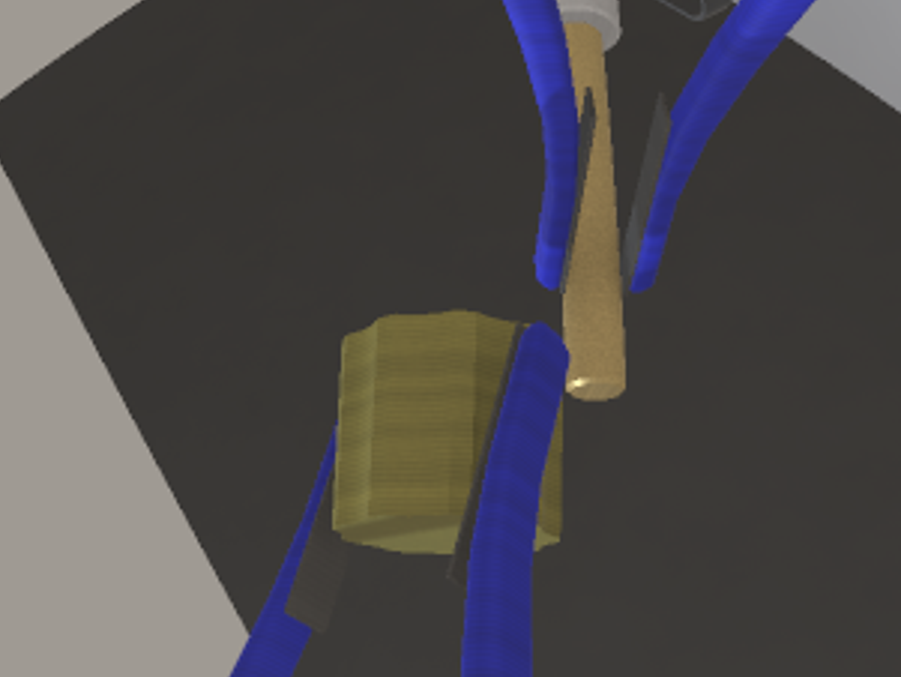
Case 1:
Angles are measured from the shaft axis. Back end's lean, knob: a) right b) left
b
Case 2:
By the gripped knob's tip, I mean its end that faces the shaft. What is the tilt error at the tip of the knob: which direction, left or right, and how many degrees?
Right, 2°
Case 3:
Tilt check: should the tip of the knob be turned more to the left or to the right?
left
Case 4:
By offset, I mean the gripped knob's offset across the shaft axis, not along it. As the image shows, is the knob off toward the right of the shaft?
No
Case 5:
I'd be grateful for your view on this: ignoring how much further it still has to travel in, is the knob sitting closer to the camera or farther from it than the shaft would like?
closer
